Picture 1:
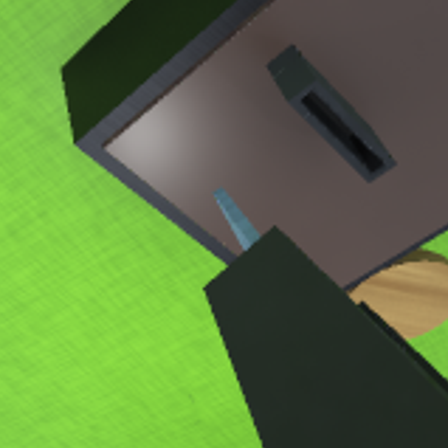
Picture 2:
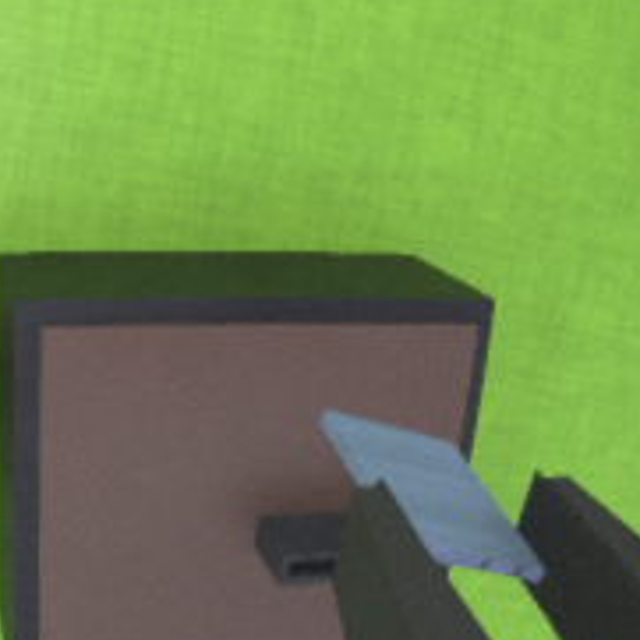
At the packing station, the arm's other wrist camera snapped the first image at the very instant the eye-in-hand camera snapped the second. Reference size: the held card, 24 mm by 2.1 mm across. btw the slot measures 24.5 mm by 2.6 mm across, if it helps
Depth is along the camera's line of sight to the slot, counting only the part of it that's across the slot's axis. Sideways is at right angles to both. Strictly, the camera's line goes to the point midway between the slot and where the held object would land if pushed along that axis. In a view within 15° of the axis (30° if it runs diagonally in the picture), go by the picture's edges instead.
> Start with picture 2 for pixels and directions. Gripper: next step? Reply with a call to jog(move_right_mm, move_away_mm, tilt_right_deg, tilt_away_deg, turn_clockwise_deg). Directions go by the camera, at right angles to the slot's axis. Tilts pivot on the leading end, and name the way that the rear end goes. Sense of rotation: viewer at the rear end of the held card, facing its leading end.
jog(-17.4, 18.6, 7, -7, -16)
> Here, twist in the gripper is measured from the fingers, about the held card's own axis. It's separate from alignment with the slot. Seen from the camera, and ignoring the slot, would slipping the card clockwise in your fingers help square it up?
No
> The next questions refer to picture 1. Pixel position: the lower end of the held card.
(239, 231)
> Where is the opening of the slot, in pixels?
(344, 134)
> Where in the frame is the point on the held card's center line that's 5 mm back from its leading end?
(250, 244)
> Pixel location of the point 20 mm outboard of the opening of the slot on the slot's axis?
(386, 200)
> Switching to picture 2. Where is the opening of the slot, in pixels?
(359, 565)
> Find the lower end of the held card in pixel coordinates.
(387, 431)
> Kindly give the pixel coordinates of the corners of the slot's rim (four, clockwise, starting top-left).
(291, 563), (426, 553), (423, 566), (289, 577)
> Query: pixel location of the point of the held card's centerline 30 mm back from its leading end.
(471, 554)
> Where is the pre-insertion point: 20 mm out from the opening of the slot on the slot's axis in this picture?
(408, 629)
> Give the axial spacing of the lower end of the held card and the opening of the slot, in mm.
4.3 mm
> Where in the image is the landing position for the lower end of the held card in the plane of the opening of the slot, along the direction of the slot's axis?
(375, 420)
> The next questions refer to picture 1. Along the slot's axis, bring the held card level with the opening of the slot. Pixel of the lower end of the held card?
(234, 217)
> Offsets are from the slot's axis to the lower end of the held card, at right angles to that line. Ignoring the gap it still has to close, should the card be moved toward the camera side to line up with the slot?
Yes
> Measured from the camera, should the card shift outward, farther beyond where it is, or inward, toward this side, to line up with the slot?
Inward
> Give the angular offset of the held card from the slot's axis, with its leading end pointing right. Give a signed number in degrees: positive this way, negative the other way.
-10
